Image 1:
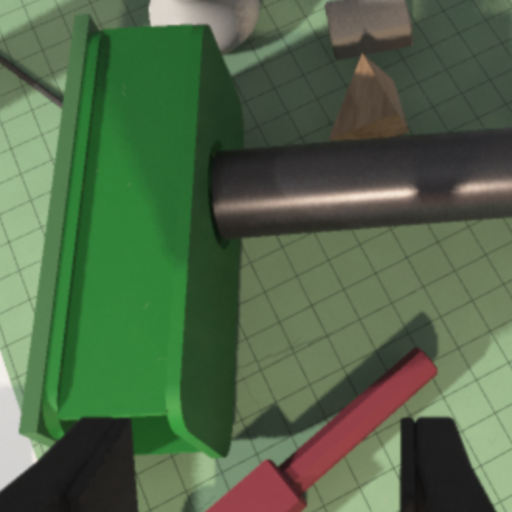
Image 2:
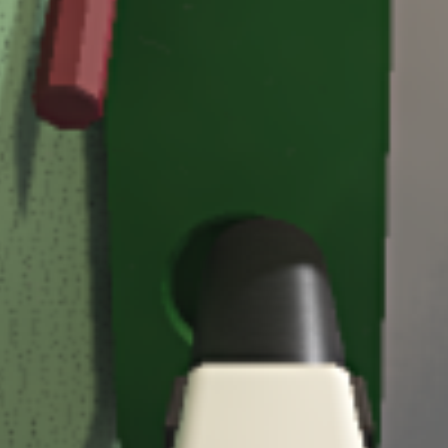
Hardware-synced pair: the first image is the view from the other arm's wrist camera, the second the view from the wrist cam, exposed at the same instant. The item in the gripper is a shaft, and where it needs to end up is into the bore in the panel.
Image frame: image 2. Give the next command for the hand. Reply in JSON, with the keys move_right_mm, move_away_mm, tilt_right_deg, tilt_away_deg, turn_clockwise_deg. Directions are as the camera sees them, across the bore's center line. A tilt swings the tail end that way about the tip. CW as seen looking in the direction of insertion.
{"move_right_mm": -5.5, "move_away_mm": 3.1, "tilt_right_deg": -1, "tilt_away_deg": -1, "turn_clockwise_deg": 0}
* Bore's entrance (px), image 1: (221, 195)
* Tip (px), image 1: (222, 195)
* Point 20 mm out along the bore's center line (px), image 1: (283, 191)
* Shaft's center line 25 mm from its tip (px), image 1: (302, 188)
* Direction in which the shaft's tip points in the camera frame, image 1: [-1.00, 0.08, 0.02]
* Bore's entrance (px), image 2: (239, 287)
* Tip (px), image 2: (265, 278)
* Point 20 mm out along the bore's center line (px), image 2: (237, 317)
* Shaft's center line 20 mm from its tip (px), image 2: (265, 309)
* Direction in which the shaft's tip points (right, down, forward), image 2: [-0.01, -0.27, 0.96]
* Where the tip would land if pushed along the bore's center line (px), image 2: (265, 275)
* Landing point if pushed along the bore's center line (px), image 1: (216, 195)

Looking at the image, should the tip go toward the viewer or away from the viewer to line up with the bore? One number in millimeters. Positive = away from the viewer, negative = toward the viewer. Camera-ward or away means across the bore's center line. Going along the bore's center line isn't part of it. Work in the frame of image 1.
6

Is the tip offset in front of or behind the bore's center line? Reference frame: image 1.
In front
